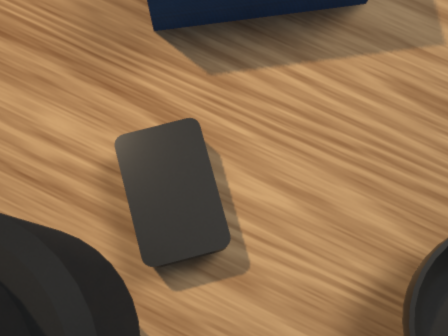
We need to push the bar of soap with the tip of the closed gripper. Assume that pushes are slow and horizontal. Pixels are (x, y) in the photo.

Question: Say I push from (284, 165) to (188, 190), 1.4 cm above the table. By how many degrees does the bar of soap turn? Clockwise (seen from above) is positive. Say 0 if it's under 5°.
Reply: 0
